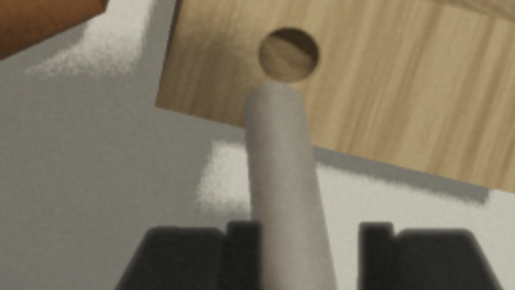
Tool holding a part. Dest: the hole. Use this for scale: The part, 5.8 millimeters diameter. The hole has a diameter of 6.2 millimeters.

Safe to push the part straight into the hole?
No. Swing the part's rear end 3° left and 4° to the far side, pivoting on its tip. Move the part 1.3 mm right. Then slide it straight in.

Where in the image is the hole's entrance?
[288, 57]

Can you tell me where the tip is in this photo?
[274, 108]

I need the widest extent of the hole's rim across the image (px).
60 px

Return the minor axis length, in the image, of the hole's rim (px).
55 px

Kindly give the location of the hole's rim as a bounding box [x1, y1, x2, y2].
[258, 29, 318, 84]

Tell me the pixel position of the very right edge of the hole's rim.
[318, 57]

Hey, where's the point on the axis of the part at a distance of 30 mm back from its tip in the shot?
[293, 260]

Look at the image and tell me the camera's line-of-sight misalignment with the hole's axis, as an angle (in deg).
25°

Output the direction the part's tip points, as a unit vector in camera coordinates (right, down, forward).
[-0.08, -0.24, 0.97]

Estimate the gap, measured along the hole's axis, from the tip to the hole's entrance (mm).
11.4 mm

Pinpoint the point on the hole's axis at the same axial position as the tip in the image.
[287, 107]

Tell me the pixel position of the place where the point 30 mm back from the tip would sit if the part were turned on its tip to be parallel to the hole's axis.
[268, 288]

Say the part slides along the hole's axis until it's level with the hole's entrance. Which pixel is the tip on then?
[275, 57]
